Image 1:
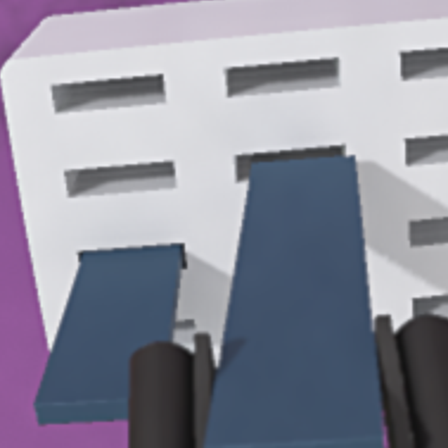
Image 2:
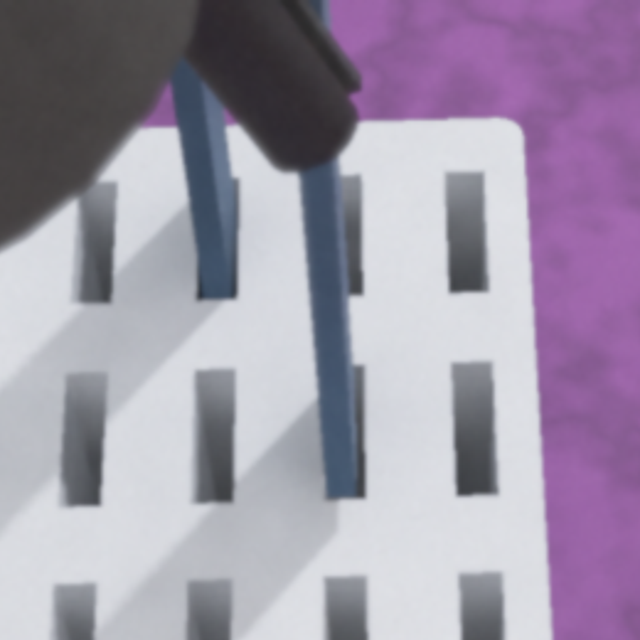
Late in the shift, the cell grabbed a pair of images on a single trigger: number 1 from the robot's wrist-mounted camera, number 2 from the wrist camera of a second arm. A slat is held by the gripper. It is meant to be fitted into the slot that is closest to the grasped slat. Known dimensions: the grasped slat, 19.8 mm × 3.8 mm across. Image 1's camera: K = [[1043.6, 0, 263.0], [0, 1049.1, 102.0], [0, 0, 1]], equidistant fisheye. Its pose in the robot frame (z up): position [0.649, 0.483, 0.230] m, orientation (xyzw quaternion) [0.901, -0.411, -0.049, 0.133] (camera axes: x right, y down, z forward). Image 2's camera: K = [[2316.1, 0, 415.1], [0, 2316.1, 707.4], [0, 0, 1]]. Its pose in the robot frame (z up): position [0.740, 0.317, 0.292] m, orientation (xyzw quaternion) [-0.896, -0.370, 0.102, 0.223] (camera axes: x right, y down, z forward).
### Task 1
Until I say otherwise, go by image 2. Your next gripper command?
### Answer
Swing the slat's tail end 4° toward the viewer, pivoting on its tip. Shift the slat 2.5 mm away from the viewer. Then slide it straight in.
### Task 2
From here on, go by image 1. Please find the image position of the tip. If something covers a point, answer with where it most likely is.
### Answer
(304,168)
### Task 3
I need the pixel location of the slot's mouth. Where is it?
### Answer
(290,163)
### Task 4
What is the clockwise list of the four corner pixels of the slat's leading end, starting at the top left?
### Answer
(251,162), (355,154), (356,173), (253,181)
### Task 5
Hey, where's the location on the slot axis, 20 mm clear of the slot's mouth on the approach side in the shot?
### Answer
(295,202)
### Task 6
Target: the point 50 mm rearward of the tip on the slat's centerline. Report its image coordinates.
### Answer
(300,286)
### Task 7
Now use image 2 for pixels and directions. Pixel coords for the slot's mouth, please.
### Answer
(344,431)
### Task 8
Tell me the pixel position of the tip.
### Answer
(340,437)
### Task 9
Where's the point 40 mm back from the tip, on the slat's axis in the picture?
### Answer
(324,219)
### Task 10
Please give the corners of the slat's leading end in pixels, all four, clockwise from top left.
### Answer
(325,379), (354,378), (356,497), (326,498)
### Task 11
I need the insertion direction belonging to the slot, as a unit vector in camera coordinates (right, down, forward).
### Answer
[0.02, 0.48, 0.88]
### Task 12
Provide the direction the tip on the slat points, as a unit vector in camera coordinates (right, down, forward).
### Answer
[0.02, 0.53, 0.84]
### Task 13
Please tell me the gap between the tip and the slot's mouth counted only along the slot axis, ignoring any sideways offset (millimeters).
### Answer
2.1 mm
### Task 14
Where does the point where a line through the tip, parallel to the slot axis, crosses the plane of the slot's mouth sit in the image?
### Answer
(341,447)
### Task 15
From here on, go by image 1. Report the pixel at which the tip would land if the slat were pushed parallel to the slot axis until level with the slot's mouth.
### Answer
(303,164)
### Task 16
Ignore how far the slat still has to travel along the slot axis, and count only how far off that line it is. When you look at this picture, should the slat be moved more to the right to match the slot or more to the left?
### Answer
left
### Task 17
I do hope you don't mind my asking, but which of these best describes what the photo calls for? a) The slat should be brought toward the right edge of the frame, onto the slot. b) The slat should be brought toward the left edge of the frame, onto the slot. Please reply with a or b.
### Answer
b
